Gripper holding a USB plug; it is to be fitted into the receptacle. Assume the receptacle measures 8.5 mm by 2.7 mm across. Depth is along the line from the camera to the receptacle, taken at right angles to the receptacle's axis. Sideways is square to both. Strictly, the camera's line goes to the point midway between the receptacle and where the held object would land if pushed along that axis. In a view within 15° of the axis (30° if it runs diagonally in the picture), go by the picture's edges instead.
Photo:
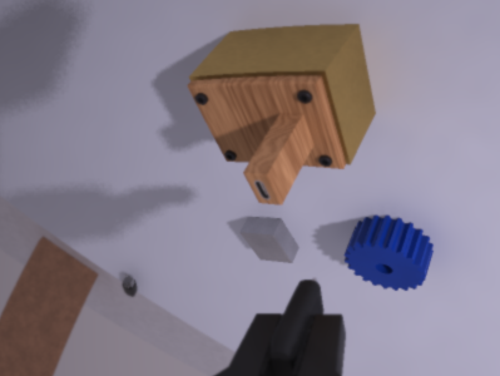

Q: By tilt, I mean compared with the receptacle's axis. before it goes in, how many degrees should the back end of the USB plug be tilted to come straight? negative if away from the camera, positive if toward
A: -32°
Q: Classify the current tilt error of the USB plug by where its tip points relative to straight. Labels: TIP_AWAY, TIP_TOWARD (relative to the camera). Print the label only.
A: TIP_AWAY
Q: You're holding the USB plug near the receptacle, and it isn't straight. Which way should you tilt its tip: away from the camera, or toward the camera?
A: toward
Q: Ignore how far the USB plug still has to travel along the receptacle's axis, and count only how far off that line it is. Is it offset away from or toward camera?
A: Away
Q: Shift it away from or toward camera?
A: Toward
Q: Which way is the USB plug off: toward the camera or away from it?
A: Away from the camera, 22.9 mm.
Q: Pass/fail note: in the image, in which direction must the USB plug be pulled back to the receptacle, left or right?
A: Left
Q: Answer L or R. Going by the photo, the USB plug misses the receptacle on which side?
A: R
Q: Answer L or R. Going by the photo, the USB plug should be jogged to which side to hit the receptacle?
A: L
